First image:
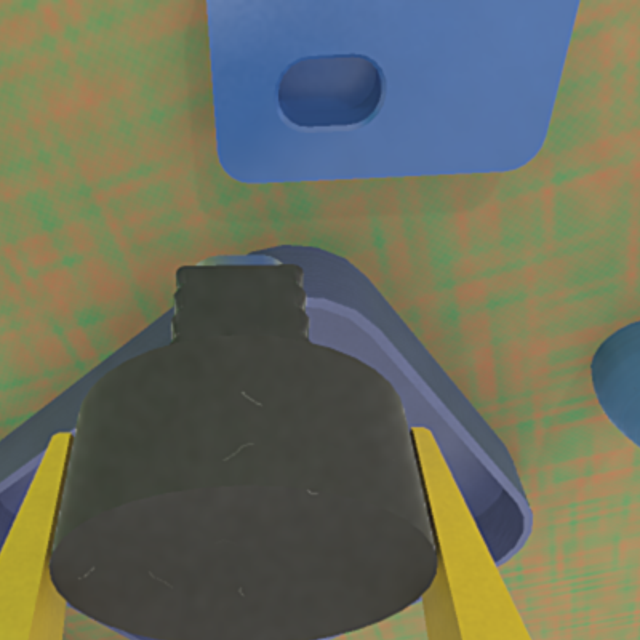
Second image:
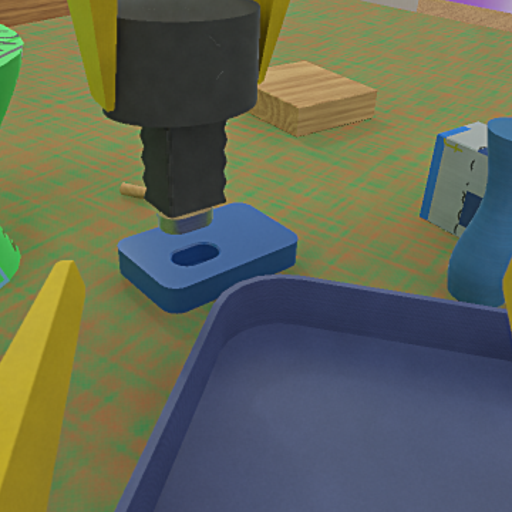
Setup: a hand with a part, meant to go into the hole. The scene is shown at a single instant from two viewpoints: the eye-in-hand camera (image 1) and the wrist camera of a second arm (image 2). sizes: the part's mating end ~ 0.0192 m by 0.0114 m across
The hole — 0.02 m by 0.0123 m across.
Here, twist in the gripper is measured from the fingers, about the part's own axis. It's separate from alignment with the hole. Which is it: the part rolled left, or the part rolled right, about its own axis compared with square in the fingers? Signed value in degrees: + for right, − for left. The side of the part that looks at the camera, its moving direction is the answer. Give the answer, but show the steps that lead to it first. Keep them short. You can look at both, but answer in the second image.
Across its tip, its midline runs from (162, 230) to (208, 216)
Square in the fingers, that would run from (162, 230) to (208, 216)
So it's rolled about 0°
So: 0
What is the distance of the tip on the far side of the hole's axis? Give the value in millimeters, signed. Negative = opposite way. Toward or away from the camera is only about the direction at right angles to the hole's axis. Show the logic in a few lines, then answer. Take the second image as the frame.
The second image: tip at (185, 223), hole at (195, 253)
The first image: tip at (239, 281), hole at (330, 94)
Let g be the gap along the axis, d the offset away from the second image's camera, and s the offset to the right in the second image
s ≈ -3.2 mm
In the second image it looks 10.0 mm out along the axis: 0.85 g + 0.53 d = 10.0
In the first image it looks 24.5 mm out along the axis: 0.34 g - 0.59 d + 0.73 s = 24.5
Solving: g = 29.5 mm, d = -28.5 mm
So: -28.5
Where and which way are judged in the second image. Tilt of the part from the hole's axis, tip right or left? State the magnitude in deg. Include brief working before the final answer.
Tip at (185, 223)
50 mm back along its center line: (182, 70)
If it were straight, that would be at (182, 70)
The difference has a component of 0.0 px left
At about 3.55 px/mm, that's 0.0 / 3.55 = 0.0 mm
Its rear end leans asin(0.0 / 50) = 0° that way
So: 0 degrees
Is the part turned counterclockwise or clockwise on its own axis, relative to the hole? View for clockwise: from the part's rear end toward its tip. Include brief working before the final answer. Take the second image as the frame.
Across its tip, its midline runs from (162, 230) to (208, 216)
Matched to the hole, that would run from (162, 231) to (208, 216)
So it's rolled about 2° clockwise
So: clockwise
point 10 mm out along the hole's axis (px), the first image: (335, 114)
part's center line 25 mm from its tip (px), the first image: (240, 364)
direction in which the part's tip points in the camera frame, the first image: [-0.01, -0.73, 0.69]
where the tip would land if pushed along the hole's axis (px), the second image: (187, 295)
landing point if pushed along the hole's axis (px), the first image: (238, 206)
